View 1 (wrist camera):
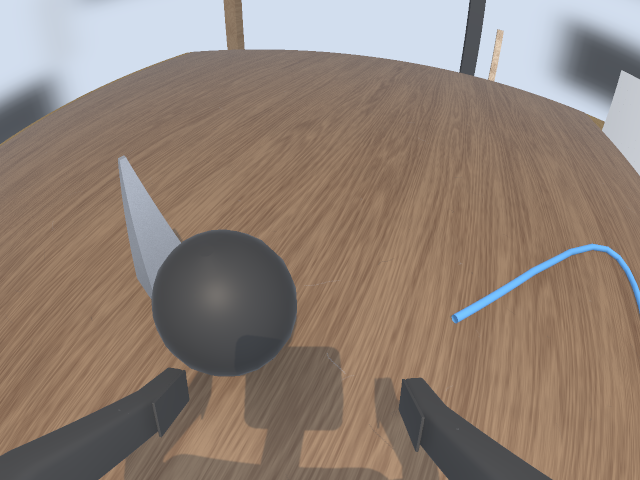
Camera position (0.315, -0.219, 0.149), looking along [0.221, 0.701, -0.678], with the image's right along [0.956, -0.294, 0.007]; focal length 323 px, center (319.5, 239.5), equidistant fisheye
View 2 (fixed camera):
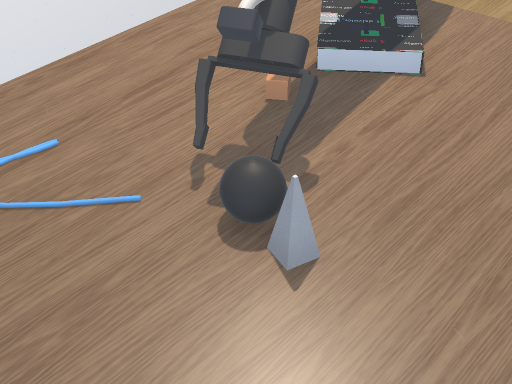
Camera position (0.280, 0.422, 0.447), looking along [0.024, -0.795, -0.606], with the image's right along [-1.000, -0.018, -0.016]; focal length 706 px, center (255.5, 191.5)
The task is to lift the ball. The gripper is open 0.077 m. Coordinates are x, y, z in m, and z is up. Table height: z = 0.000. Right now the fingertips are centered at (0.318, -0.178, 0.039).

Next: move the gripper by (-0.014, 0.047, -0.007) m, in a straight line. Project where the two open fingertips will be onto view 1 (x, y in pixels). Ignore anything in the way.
(160, 305) and (323, 314)

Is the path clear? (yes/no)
no
